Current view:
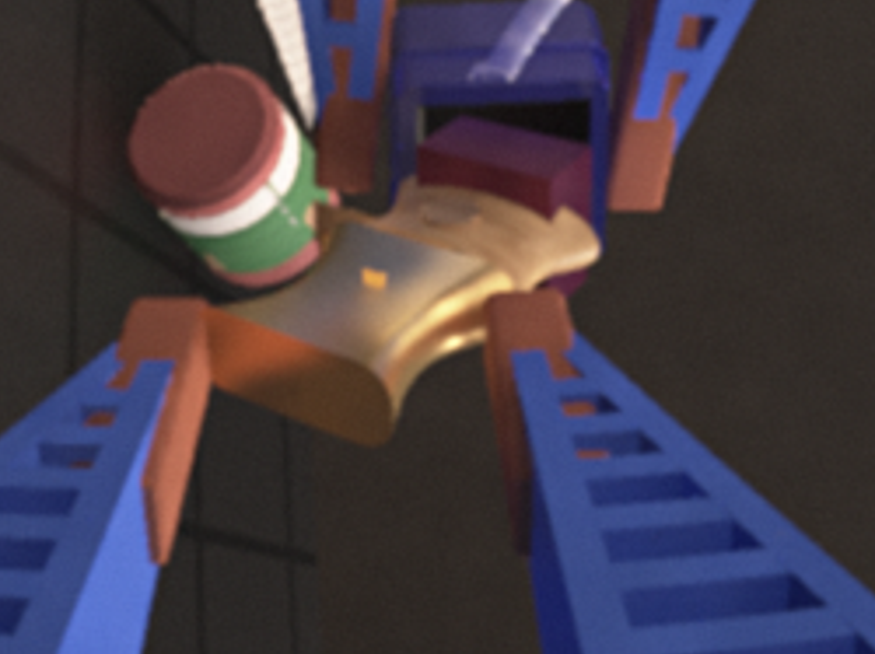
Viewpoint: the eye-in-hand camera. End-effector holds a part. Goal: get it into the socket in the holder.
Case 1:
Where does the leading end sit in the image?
(527, 195)
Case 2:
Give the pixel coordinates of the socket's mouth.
(504, 177)
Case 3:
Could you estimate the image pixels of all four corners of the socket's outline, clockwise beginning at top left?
(422, 110), (585, 103), (581, 240), (426, 248)
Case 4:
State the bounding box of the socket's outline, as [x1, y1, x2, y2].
[422, 103, 585, 248]
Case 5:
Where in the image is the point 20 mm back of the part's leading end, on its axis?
(442, 261)
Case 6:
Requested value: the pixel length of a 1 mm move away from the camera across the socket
6.6
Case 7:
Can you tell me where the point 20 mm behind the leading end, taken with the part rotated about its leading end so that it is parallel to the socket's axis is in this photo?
(544, 282)
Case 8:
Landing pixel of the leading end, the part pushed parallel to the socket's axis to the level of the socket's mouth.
(521, 163)
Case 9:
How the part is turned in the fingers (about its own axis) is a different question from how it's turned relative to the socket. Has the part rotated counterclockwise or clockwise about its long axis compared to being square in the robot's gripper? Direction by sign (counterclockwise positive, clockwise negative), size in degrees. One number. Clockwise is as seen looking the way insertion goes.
-1
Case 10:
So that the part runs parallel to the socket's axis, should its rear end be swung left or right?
right
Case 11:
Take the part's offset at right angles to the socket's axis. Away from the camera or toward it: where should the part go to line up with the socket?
Away from it
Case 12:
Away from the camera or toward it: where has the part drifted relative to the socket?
Toward it
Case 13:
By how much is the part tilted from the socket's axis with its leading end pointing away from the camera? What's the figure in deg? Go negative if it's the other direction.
10
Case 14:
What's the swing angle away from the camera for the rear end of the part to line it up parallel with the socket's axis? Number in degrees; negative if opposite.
10
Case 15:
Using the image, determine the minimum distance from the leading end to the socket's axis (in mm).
3.0
